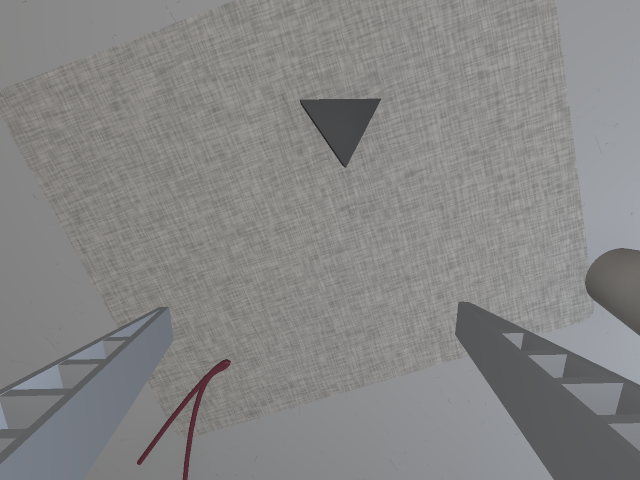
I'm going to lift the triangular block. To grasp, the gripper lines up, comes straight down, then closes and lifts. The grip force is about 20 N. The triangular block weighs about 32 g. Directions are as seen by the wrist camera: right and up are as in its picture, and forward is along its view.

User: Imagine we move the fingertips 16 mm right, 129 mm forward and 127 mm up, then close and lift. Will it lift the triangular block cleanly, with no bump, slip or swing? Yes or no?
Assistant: Yes

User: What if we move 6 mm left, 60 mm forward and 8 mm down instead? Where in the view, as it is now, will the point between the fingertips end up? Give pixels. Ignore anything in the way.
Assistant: (304, 309)

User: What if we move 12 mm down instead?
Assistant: (315, 355)
